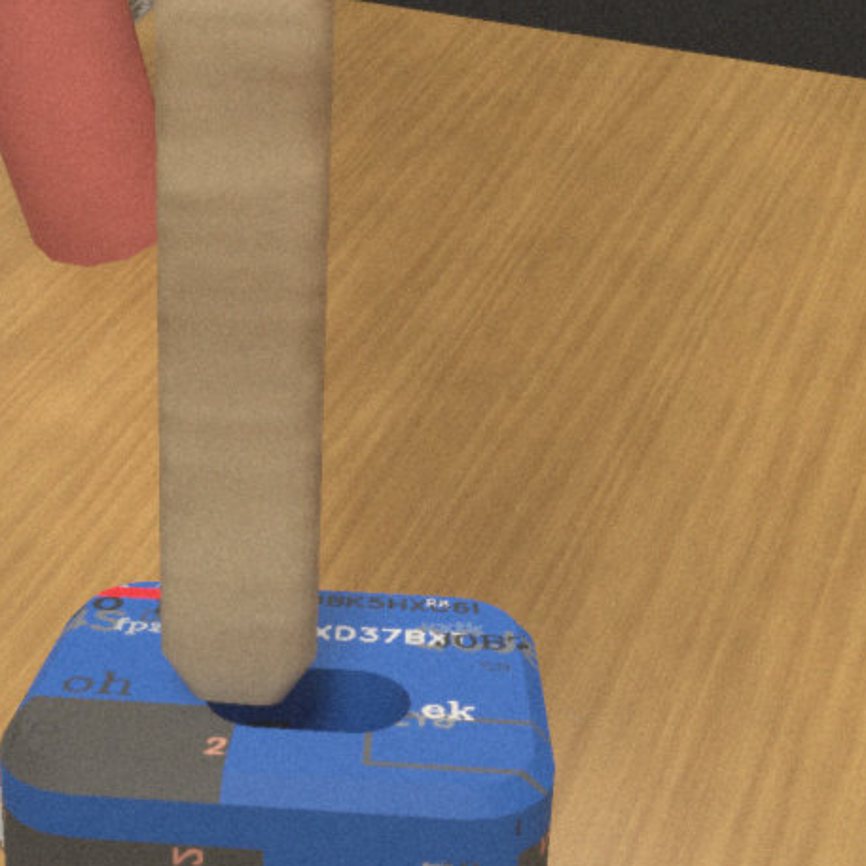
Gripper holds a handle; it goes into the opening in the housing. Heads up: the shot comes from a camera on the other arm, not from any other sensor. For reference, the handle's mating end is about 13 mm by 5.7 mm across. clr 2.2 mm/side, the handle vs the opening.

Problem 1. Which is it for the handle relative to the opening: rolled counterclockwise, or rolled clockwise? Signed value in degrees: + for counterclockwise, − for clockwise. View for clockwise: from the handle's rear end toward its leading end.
-1
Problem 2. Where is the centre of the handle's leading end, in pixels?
(238, 692)
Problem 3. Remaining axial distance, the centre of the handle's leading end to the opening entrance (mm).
1.0 mm
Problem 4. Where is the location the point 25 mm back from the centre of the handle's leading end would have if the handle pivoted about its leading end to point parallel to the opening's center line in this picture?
(238, 409)
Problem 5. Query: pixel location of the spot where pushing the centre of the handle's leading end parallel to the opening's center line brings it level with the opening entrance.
(238, 702)
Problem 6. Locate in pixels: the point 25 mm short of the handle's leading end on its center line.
(240, 409)
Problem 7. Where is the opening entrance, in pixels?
(308, 697)
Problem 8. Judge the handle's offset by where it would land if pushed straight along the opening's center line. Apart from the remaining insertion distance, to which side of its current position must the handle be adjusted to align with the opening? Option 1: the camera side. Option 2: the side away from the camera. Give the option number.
2
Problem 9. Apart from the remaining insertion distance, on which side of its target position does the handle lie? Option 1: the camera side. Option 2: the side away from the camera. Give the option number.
1
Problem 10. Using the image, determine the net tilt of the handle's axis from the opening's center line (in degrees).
0
